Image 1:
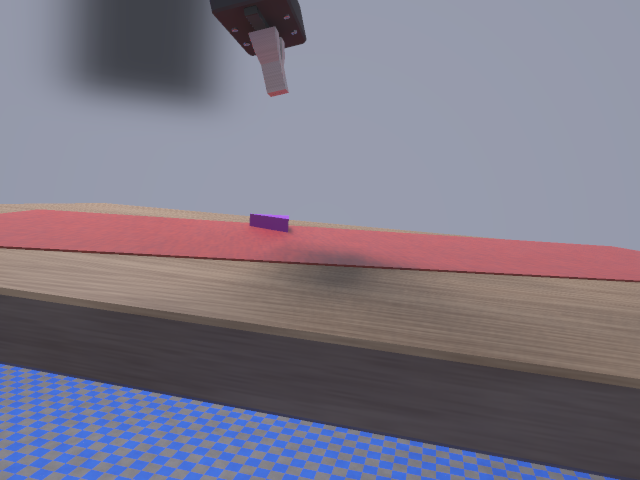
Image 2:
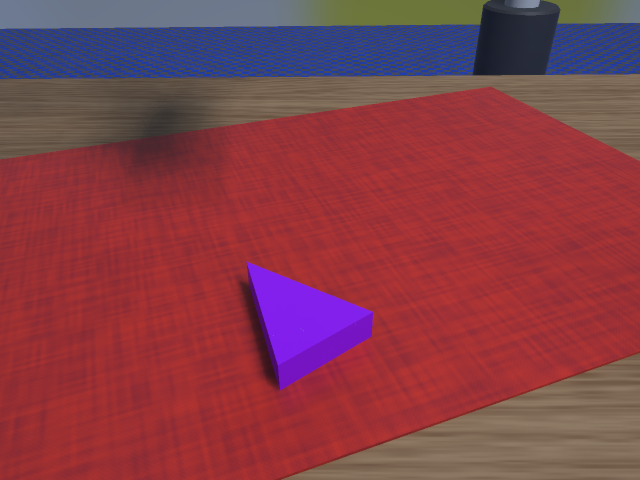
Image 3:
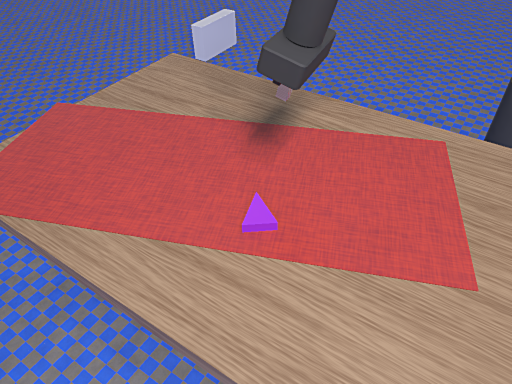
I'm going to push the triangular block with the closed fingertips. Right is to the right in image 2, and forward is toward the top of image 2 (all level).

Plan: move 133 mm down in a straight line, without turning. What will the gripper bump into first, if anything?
The table
